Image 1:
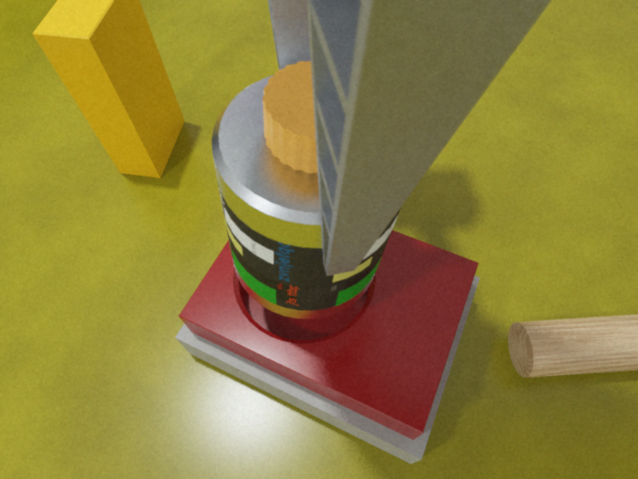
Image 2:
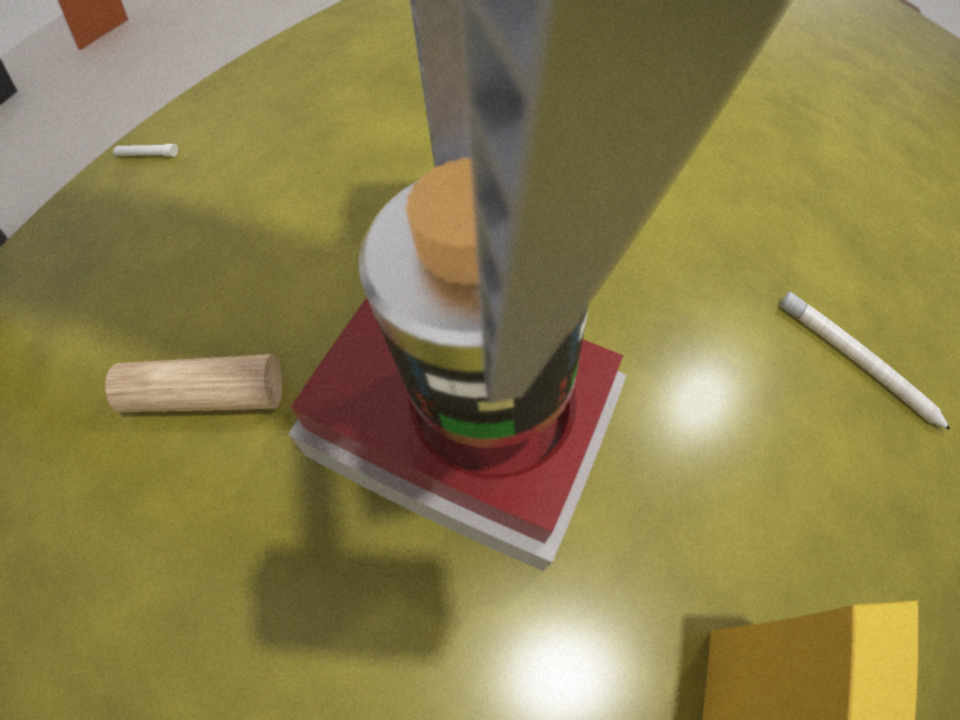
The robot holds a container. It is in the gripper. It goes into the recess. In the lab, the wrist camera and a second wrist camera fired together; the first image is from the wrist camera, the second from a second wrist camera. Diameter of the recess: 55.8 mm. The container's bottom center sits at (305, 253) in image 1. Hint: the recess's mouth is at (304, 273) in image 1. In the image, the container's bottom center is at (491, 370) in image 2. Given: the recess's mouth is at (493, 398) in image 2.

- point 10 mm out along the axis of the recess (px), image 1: (303, 262)
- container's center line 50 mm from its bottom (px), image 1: (313, 167)
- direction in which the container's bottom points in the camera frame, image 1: [-0.07, 0.52, 0.85]
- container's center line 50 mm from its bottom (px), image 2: (479, 273)
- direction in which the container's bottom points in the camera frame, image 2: [0.07, 0.49, 0.87]
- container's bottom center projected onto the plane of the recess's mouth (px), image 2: (489, 396)
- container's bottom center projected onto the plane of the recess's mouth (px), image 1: (307, 274)

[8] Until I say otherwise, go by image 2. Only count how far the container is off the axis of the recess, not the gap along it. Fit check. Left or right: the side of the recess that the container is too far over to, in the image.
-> Left

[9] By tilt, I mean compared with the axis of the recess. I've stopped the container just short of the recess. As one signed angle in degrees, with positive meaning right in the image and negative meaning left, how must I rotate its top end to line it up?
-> 4.8°

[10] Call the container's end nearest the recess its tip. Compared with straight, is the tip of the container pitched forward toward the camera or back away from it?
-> The tip is pitched back away from the camera.

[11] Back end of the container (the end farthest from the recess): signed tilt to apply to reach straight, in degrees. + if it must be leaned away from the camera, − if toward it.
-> 1.6°

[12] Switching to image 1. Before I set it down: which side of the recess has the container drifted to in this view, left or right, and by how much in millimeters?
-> Right, 1.2 millimeters
